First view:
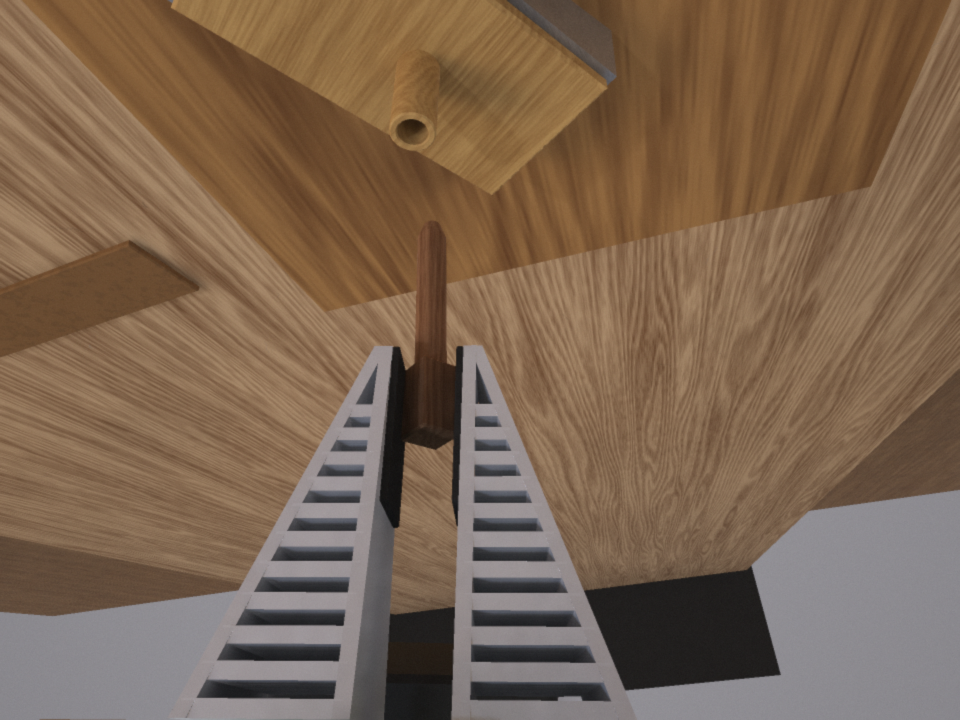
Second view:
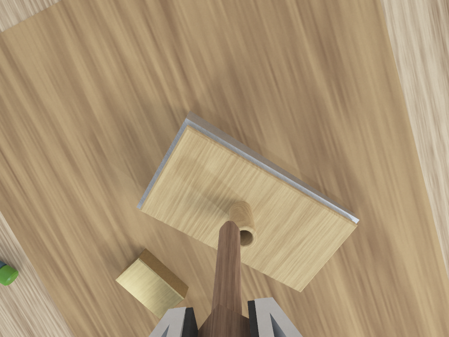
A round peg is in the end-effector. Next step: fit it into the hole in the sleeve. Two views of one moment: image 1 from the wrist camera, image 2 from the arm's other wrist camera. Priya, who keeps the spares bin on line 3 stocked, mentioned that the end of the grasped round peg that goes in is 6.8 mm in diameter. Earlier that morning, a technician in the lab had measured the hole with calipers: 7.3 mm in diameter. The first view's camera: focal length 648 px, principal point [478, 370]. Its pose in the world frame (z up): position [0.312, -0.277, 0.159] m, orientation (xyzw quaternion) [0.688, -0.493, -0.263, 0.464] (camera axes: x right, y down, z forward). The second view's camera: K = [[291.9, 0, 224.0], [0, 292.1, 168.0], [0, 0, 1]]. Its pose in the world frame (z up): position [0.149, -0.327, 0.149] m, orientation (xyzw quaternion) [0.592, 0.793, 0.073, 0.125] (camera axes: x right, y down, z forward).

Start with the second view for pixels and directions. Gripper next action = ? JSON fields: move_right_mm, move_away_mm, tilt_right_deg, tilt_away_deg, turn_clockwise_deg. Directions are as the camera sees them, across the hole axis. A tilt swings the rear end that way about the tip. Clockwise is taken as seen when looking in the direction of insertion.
{"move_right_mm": 4.7, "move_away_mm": 14.9, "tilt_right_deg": 2, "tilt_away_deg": 0, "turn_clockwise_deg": 0}
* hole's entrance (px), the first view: [412, 133]
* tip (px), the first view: [432, 226]
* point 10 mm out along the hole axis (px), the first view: [409, 163]
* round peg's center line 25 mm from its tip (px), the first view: [431, 311]
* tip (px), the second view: [229, 225]
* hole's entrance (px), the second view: [243, 238]
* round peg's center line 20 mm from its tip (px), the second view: [228, 264]
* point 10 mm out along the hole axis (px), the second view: [245, 253]
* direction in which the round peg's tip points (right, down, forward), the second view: [0.04, -0.34, 0.94]
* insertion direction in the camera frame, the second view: [0.00, -0.33, 0.94]
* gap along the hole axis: 14.8 mm
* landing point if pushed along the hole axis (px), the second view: [229, 206]
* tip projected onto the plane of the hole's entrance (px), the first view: [434, 182]

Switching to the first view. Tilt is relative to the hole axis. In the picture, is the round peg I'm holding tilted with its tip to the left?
Yes

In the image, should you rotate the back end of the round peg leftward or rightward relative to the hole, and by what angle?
Leftward, 2°

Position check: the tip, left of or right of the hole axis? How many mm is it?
6.1 mm right

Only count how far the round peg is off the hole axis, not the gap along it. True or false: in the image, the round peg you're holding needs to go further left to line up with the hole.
True
